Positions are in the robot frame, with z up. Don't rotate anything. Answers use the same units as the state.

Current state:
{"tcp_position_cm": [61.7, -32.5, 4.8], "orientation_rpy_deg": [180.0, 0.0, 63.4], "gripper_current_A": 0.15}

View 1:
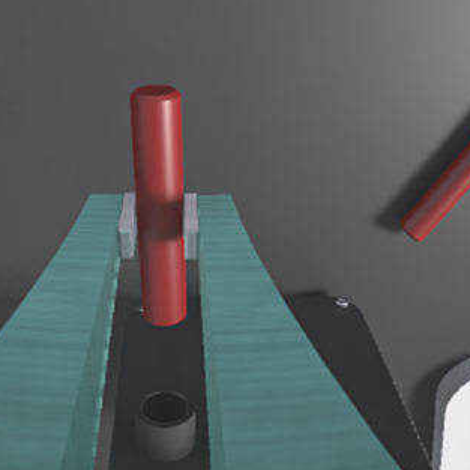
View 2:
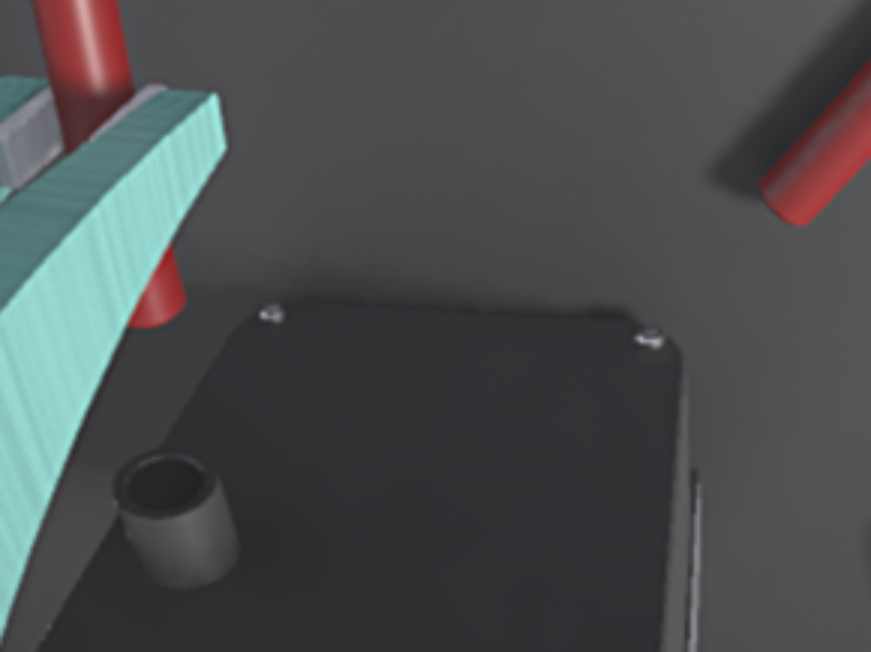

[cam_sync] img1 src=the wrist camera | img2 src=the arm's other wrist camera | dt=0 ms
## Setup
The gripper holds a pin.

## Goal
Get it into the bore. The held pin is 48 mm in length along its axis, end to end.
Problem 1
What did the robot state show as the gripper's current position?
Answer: [61.7, -32.5, 4.8]
